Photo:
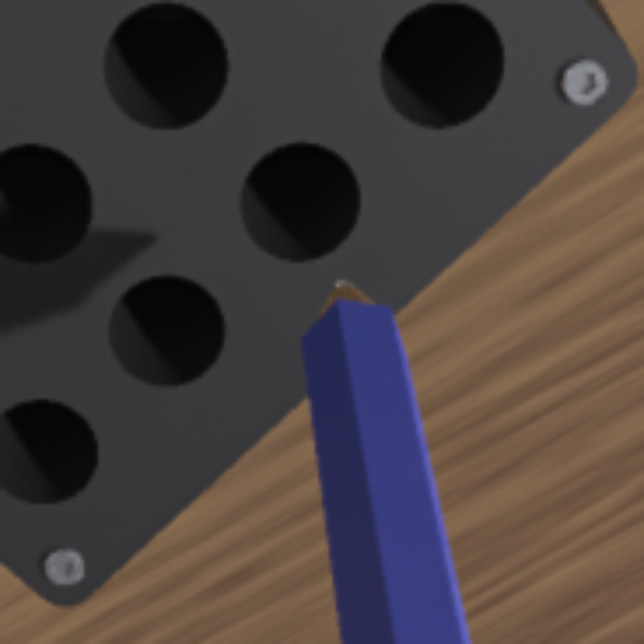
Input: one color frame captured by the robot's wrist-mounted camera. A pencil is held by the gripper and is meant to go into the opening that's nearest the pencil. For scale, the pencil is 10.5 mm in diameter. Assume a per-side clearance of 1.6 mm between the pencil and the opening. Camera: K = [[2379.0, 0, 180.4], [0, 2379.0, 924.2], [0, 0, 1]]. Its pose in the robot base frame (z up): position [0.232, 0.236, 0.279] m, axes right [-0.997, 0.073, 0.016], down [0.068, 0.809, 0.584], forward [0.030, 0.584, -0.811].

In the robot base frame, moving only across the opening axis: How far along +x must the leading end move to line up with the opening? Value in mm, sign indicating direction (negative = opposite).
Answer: 3
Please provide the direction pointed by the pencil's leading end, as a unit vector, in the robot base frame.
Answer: [-0.01, 0.00, -1.00]
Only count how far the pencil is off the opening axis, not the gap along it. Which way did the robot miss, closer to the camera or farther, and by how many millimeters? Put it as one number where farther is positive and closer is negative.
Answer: -2 mm
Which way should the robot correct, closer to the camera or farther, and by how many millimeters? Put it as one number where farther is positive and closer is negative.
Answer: +2 mm
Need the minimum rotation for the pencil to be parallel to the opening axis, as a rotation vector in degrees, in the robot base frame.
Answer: [0, 0, 0]
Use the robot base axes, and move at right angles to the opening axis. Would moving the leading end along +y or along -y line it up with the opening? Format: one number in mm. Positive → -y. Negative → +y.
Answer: -2
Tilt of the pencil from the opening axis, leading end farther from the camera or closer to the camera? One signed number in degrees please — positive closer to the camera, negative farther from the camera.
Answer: 0
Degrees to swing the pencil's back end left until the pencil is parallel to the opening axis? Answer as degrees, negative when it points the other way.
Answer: 0
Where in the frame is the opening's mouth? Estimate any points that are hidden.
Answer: [300, 203]
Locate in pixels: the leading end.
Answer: [342, 284]
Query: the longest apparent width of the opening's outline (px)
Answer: 122
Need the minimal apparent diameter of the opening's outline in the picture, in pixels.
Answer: 117
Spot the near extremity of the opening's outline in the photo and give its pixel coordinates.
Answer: [289, 143]
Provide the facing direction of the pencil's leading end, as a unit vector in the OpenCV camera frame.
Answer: [-0.01, -0.59, 0.81]
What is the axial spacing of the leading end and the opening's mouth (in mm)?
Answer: 31
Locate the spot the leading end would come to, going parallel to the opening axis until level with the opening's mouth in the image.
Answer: [322, 182]
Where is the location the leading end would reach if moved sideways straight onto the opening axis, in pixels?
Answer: [317, 306]
